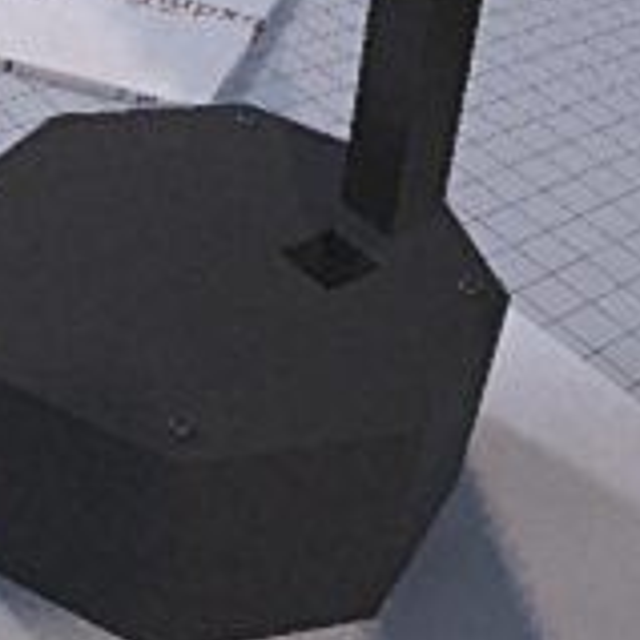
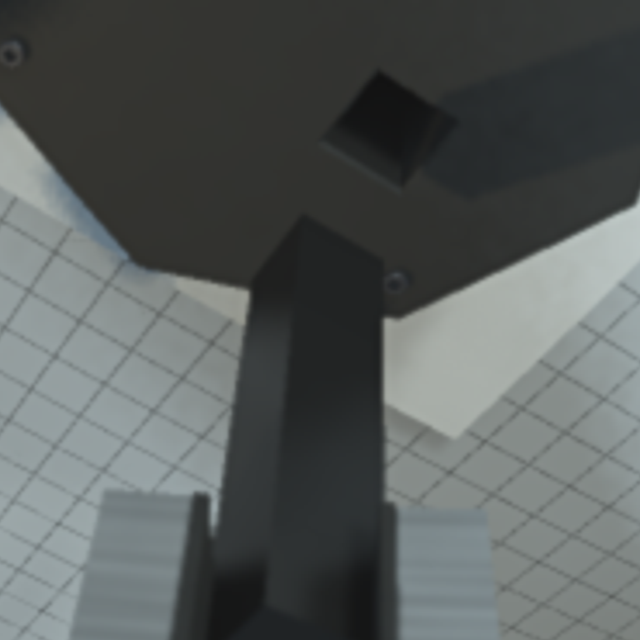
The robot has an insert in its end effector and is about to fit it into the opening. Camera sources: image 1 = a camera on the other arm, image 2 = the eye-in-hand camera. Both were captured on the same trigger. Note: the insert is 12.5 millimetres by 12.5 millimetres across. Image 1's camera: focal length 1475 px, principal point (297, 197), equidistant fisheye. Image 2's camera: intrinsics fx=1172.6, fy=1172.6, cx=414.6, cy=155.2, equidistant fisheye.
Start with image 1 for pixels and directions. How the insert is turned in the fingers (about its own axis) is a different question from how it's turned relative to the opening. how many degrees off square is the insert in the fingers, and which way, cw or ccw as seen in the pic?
31° cw
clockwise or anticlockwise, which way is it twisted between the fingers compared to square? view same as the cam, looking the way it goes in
clockwise
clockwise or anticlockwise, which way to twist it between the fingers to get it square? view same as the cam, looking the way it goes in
anticlockwise
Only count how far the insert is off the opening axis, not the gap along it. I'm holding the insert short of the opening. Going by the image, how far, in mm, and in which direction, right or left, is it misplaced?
8.5 mm, right
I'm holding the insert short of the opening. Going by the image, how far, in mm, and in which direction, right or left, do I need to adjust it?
8.5 mm, left
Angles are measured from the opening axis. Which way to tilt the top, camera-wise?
Toward the camera.
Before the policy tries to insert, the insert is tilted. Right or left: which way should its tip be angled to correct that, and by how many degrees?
Left, 2 degrees
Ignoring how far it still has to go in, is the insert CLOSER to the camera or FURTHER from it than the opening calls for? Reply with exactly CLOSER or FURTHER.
CLOSER
